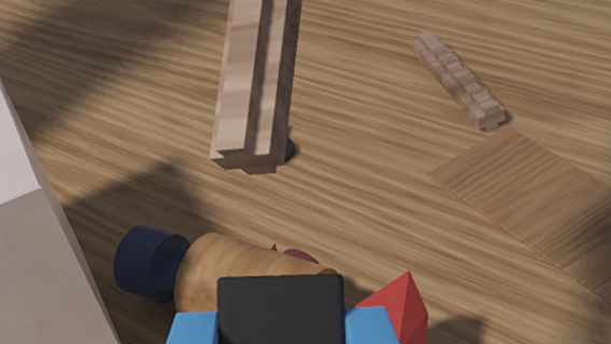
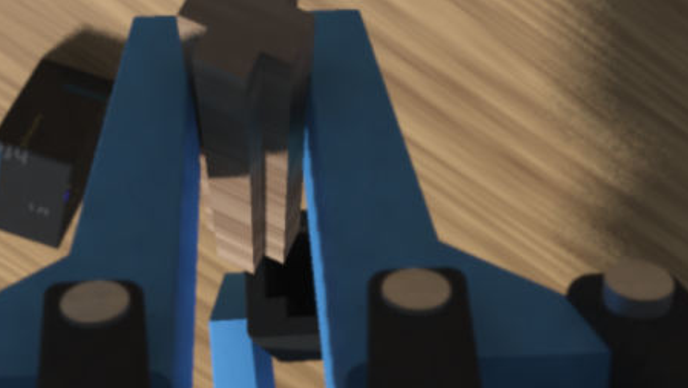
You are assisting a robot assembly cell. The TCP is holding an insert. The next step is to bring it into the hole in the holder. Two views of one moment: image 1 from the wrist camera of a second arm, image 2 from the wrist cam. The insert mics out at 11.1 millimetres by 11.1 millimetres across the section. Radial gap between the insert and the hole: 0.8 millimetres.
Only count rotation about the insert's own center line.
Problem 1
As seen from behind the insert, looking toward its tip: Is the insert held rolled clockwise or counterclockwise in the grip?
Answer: clockwise
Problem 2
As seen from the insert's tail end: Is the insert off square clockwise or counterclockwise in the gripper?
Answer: clockwise
